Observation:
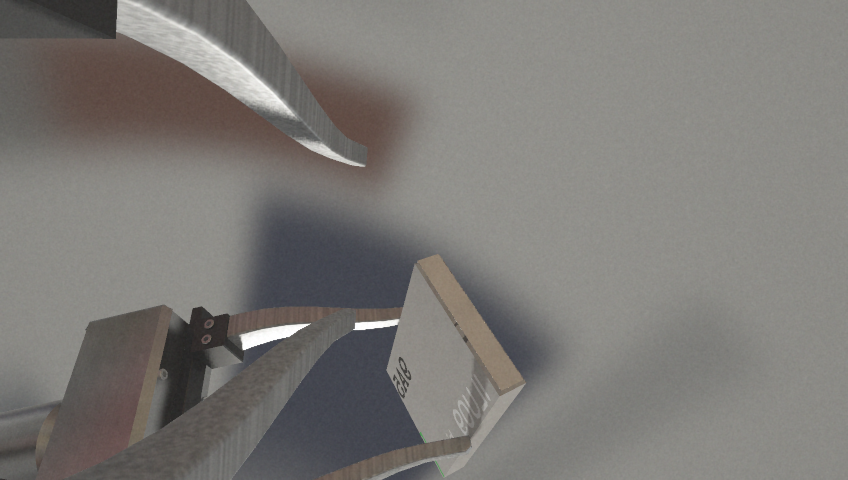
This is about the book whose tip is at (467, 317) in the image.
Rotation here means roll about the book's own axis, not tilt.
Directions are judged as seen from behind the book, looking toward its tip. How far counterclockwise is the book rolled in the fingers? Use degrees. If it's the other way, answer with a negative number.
-22.9

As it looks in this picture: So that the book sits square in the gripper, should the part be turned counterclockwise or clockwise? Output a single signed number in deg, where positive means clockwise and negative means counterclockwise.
+22.9

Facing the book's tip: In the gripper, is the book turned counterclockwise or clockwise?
Counterclockwise
